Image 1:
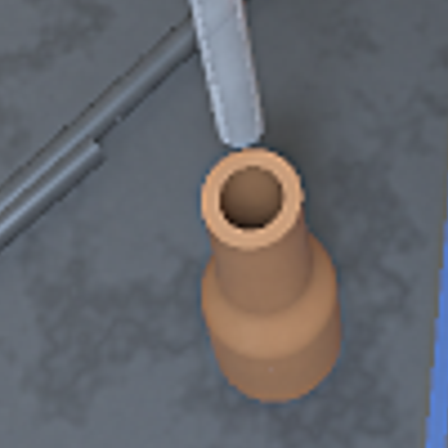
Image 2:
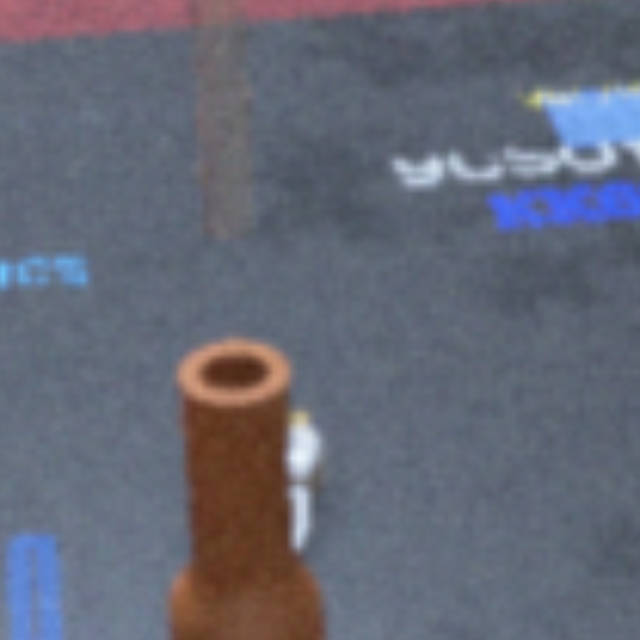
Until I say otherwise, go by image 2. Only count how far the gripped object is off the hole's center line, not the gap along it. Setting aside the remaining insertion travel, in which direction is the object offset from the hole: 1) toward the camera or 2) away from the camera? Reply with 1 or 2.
1
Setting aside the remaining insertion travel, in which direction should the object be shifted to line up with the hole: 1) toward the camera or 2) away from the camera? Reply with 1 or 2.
2
